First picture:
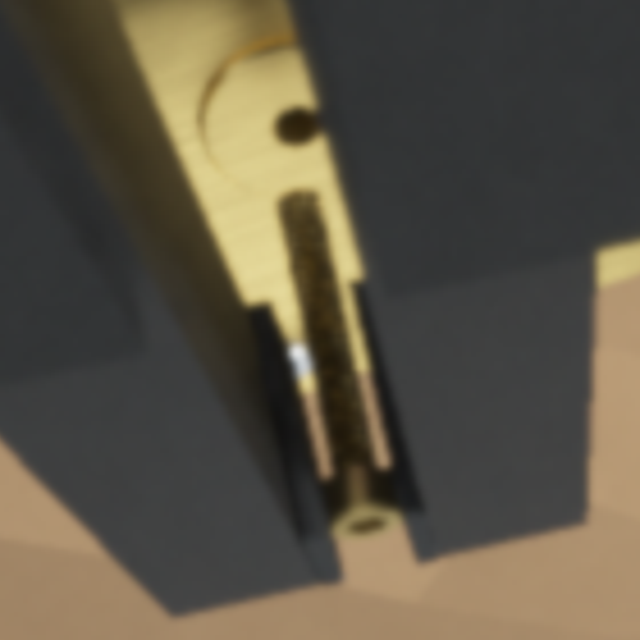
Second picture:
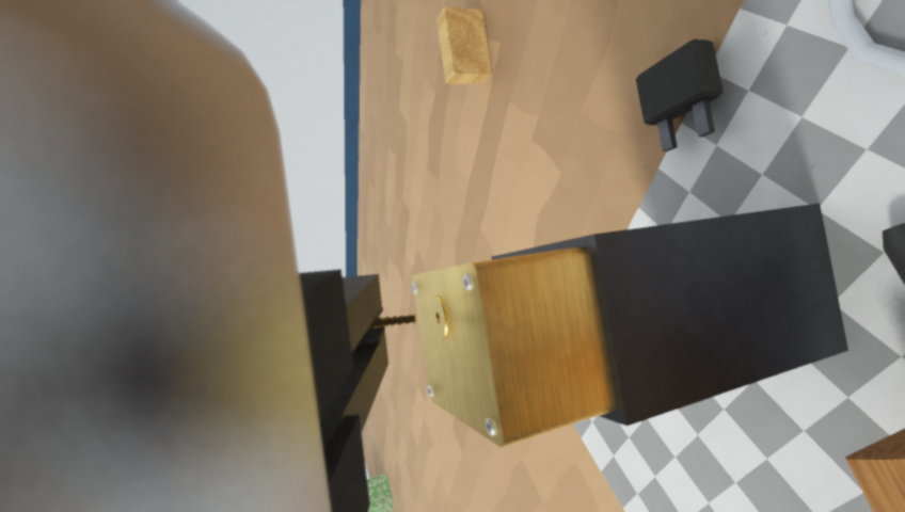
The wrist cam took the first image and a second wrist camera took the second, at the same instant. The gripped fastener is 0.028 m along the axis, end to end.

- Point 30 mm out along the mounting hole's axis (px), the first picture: [354, 400]
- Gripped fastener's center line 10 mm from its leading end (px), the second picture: [388, 321]
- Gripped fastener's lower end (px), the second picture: [416, 318]
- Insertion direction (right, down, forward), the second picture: [0.92, -0.13, 0.36]
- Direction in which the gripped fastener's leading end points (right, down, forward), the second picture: [0.99, -0.09, 0.09]
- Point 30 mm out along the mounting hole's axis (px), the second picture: [355, 333]
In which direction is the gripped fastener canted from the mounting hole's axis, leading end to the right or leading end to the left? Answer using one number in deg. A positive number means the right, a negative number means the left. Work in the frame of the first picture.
0
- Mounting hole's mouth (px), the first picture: [297, 126]
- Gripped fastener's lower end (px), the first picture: [298, 199]
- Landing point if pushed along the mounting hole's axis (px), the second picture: [437, 314]
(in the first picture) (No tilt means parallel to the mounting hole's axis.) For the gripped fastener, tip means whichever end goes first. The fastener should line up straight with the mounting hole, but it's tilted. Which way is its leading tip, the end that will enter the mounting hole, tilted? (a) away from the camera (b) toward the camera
b
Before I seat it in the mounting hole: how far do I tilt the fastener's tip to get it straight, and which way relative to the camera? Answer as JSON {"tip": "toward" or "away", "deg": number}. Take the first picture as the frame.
{"tip": "away", "deg": 17}
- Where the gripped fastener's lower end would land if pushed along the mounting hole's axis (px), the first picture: [284, 129]
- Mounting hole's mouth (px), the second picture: [437, 317]
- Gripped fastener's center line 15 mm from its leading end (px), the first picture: [334, 368]
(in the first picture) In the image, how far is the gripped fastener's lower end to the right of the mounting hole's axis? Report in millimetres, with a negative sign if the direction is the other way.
-1.1
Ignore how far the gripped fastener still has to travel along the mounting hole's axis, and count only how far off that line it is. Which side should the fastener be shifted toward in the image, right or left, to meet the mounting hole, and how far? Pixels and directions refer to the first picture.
Right, 1.1 mm
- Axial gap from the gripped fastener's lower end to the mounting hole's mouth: 8.2 mm
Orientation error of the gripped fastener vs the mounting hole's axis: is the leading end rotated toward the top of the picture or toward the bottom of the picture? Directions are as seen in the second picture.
Down
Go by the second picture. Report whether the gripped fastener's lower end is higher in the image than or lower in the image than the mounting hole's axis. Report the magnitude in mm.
Higher, 1.1 mm
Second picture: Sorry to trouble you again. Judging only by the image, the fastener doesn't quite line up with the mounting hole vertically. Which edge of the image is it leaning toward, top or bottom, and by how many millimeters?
Top, 1.1 mm
